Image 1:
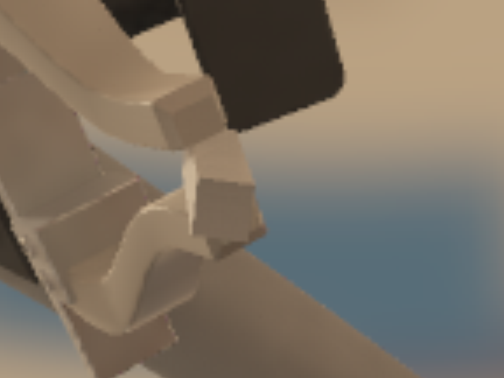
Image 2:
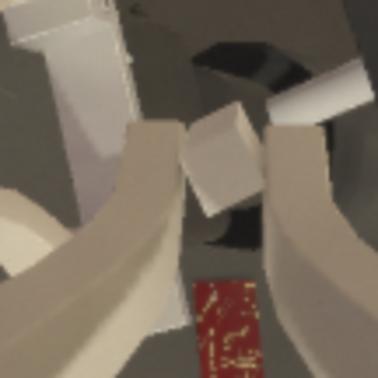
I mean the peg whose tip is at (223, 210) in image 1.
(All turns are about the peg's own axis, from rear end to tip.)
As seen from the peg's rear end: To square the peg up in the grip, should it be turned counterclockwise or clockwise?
clockwise
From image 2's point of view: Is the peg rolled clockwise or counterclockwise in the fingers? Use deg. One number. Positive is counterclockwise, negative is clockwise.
+28
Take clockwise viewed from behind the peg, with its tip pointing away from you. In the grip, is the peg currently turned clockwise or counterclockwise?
counterclockwise
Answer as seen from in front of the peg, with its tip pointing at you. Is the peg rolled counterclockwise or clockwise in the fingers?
clockwise
